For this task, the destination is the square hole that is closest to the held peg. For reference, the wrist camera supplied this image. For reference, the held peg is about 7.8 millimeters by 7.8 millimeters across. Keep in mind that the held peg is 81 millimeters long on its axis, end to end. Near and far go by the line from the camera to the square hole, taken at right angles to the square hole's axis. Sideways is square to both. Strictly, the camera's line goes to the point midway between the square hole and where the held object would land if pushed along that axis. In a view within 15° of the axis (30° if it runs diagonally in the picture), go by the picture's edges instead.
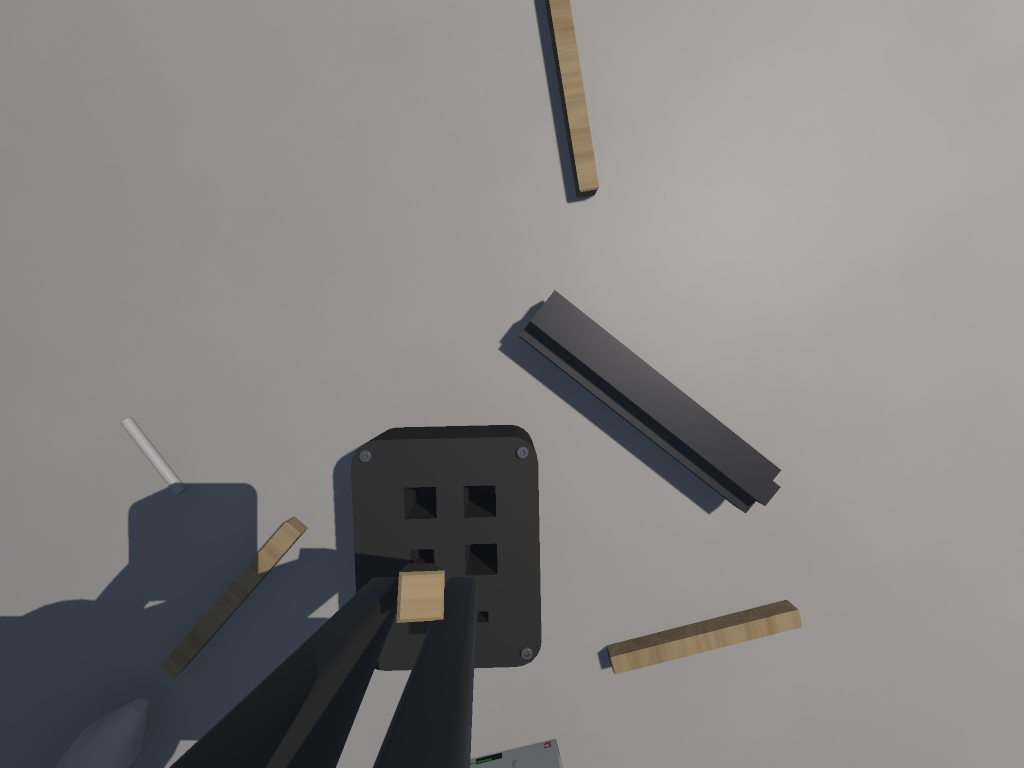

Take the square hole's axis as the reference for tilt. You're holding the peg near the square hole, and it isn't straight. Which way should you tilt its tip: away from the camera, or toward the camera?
toward
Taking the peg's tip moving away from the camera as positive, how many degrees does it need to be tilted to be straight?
-26°
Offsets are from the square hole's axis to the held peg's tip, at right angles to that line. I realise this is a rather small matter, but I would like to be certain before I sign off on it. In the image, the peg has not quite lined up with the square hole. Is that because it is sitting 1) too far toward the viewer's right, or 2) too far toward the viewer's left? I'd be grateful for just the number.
1
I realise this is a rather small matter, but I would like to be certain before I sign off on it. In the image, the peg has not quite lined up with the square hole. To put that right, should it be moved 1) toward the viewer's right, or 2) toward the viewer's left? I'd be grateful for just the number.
2
